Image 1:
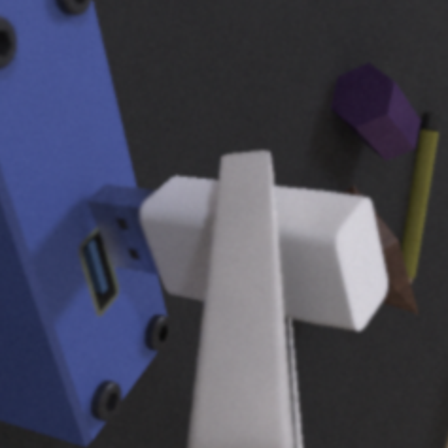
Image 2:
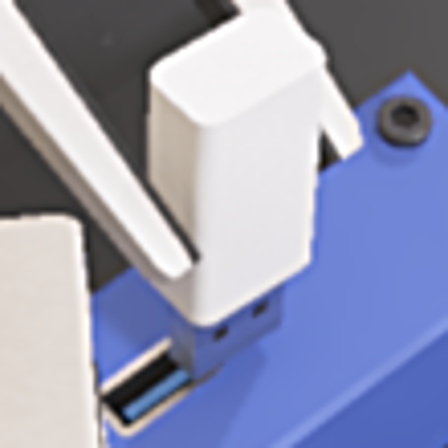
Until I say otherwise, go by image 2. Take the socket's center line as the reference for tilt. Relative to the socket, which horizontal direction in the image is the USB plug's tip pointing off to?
Left

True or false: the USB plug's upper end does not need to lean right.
true

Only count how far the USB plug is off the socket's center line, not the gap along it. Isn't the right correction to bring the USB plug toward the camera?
Yes

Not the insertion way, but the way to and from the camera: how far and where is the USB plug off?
3.2 mm too far from the camera

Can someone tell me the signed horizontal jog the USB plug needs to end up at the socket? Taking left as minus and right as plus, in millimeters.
-7.3 mm

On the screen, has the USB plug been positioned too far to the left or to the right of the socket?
It has been positioned too far to the right.

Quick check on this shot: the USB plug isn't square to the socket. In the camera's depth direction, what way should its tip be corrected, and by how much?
Away from the camera, 10°

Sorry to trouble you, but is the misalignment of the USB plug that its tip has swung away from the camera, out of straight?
No
